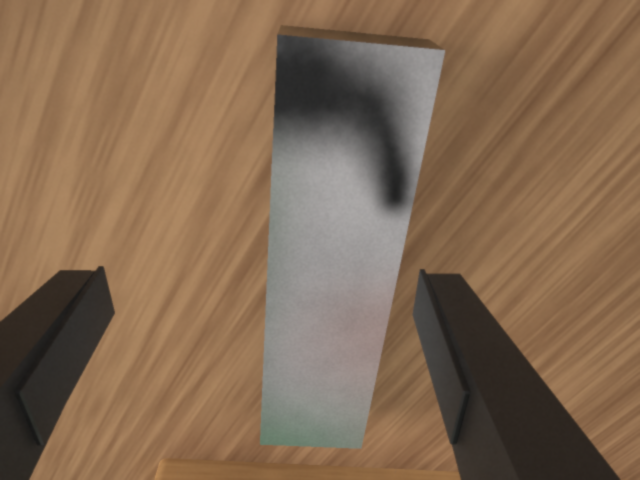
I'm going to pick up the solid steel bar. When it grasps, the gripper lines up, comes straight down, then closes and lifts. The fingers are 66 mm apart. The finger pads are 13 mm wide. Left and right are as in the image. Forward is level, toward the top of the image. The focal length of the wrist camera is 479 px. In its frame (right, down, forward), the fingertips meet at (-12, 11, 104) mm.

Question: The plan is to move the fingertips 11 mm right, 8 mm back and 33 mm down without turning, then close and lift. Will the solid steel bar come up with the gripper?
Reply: Yes
